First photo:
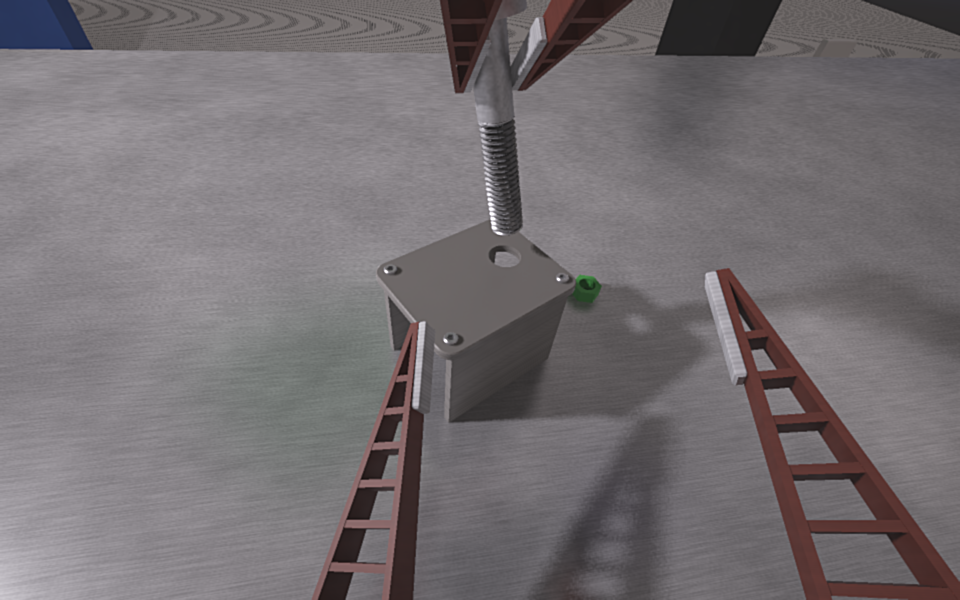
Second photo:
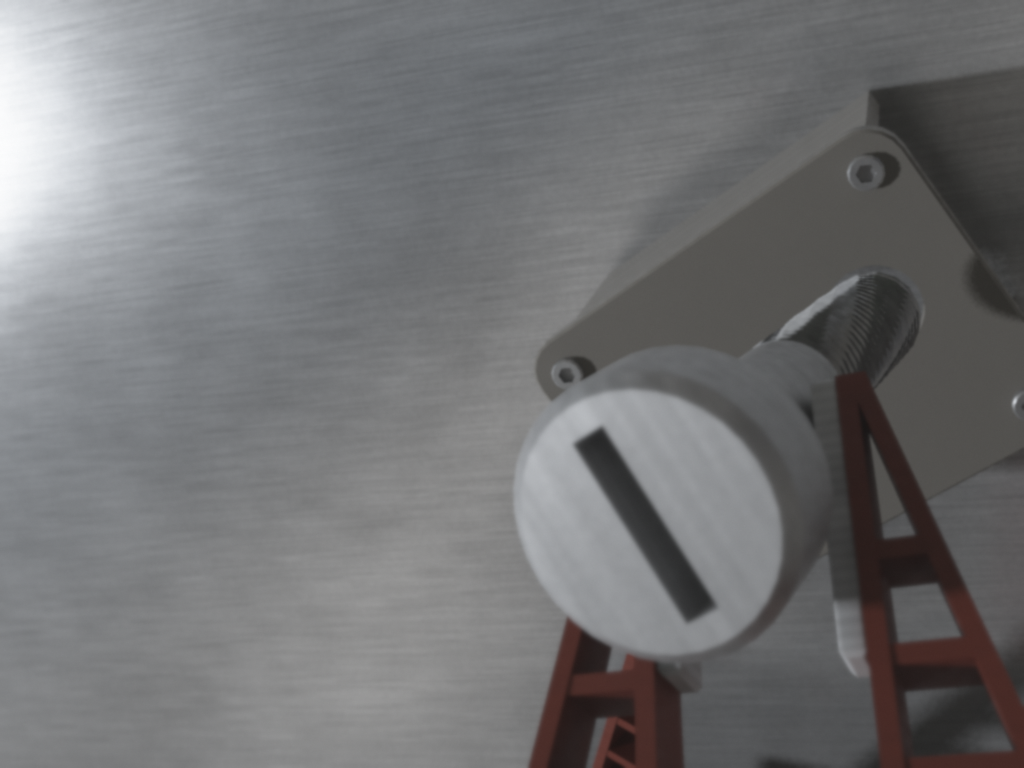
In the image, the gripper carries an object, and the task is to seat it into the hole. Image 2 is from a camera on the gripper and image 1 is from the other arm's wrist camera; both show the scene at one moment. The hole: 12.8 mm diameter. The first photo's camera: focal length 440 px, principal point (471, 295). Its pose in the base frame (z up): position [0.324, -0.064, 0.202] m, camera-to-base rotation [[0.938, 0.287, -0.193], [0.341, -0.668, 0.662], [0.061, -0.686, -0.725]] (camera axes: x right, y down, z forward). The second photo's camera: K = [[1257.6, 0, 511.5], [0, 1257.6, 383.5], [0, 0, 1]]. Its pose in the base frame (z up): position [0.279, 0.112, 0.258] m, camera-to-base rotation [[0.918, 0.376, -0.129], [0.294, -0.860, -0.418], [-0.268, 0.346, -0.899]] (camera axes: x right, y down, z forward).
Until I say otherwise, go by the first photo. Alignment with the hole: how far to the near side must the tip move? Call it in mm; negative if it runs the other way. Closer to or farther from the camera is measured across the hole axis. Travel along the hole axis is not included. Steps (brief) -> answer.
The first photo: tip at (507, 227), hole at (504, 255)
The second photo: tip at (873, 317), hole at (874, 311)
Let g be the gap along the axis, d the offset away from the first photo's camera, and s the offset to the right in the first photo
s ≈ -0.6 mm
In the first photo it looks 10.7 mm out along the axis: 0.76 g + 0.65 d = 10.7
In the second photo it looks 0.8 mm out along the axis: 0.29 g - 0.94 d + 0.18 s = 0.8
Solving: g = 11.8 mm, d = 2.7 mm
Answer: 2.7
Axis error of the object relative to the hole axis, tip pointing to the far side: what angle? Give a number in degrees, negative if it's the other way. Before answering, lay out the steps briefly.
If it were straight, the object would be seen about 53° from end-on
It's seen about 57° from end-on
Its back end leans 57 - 53 = 4° to the far side, so its tip points to the near side
Answer: -4
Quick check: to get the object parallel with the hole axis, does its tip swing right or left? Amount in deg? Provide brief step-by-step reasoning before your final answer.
Tip at (507, 227)
50 mm back along its center line: (492, 86)
If it were straight, that would be at (528, 90)
The difference has a component of 36.4 px left
At about 3.38 px/mm, that's 36.4 / 3.38 = 10.8 mm
Its back end leans asin(10.8 / 50) = 12° that way, so its tip points right
Answer: Left, 12 degrees
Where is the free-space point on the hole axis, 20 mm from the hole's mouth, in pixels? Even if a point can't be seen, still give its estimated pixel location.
(511, 213)
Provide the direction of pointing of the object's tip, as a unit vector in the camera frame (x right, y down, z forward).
[0.14, 0.74, 0.65]
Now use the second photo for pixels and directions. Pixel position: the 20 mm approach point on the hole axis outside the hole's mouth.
(873, 360)
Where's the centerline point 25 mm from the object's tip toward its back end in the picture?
(824, 362)
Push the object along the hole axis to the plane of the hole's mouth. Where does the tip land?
(874, 291)
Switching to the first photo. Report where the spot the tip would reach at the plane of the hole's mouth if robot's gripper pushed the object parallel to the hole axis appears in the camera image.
(503, 251)
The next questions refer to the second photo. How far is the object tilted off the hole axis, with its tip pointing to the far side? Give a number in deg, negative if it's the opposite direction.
6
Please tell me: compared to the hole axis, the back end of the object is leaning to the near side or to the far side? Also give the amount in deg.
Near side, 6 degrees
